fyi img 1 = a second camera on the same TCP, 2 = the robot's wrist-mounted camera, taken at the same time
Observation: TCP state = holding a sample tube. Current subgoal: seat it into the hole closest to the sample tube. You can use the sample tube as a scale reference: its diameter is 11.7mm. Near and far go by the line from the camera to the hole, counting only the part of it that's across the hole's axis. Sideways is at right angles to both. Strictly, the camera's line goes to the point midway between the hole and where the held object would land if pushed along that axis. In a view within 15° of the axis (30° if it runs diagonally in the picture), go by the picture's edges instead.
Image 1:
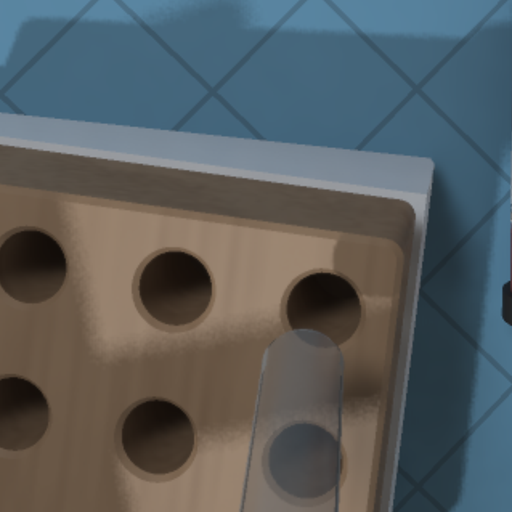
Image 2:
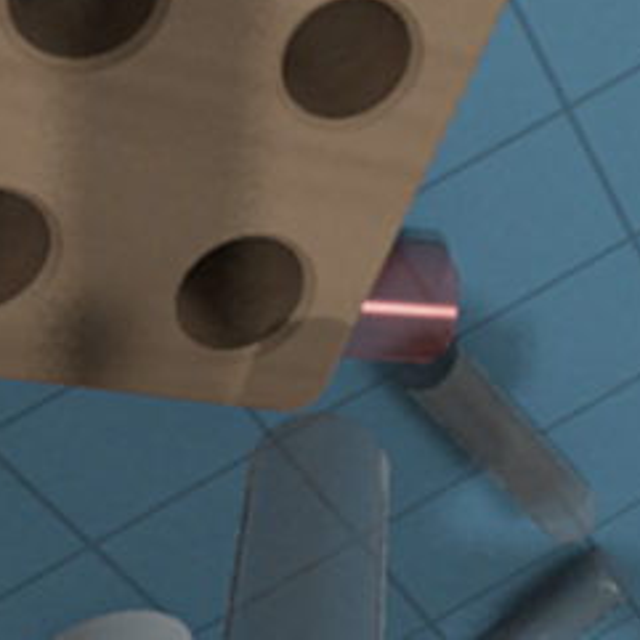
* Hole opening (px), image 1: (322, 312)
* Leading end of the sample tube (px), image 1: (303, 358)
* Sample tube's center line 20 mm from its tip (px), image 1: (292, 474)
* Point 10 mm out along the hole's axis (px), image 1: (312, 332)
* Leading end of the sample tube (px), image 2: (319, 463)
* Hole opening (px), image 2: (243, 299)
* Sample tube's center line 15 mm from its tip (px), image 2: (306, 605)
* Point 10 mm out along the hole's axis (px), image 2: (273, 363)
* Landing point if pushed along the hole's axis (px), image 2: (247, 308)
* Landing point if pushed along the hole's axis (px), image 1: (328, 308)
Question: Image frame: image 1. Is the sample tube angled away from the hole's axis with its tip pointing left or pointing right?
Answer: Left
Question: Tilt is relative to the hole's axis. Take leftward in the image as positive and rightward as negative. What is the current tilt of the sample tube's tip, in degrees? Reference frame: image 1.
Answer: 15°
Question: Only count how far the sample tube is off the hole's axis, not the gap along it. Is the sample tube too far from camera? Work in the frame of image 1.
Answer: No
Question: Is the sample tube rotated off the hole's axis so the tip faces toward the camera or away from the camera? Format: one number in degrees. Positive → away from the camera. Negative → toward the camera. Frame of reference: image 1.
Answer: -16
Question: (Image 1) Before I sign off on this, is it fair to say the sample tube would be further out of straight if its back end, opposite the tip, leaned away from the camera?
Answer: Yes
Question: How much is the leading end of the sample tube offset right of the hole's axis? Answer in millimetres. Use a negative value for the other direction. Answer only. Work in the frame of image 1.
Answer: 0.5
